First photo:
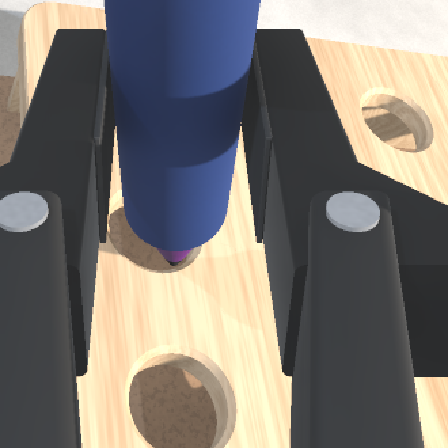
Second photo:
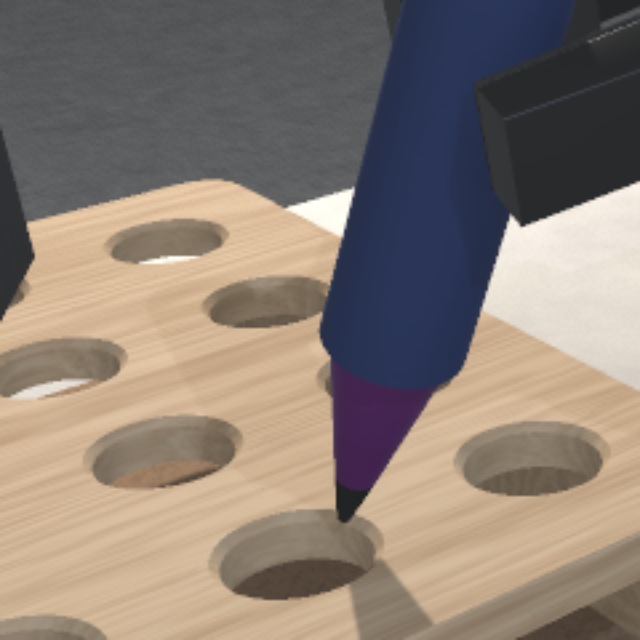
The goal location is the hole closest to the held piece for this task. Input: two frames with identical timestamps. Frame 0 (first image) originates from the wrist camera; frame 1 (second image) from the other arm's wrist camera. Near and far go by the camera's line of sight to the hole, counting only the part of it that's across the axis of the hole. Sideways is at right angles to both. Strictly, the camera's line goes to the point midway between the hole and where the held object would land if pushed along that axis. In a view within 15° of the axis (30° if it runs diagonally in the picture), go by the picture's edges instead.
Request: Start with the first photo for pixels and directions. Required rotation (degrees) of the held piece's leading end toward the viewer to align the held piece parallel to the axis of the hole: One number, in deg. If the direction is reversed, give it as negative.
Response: 18
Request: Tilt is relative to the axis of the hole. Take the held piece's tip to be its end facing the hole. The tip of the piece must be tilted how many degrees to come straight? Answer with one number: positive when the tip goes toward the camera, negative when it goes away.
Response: +18°
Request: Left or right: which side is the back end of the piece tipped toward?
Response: Left
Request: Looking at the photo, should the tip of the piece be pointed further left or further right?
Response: It should be pointed further left.
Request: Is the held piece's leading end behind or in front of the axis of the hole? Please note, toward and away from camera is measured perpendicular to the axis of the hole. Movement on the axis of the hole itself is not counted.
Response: in front
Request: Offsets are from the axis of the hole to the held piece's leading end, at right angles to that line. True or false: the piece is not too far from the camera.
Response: True
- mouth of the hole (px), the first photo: (154, 226)
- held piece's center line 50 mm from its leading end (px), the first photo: (177, 132)
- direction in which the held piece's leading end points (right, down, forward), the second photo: [-0.31, 0.82, 0.48]
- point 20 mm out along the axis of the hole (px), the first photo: (190, 167)
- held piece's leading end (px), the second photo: (344, 517)
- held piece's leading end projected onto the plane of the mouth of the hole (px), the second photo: (344, 520)
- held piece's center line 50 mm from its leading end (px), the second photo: (440, 175)
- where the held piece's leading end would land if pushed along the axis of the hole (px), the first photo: (173, 263)
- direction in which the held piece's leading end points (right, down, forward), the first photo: [0.00, 0.53, 0.85]
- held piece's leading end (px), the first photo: (173, 262)
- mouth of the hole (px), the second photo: (297, 552)
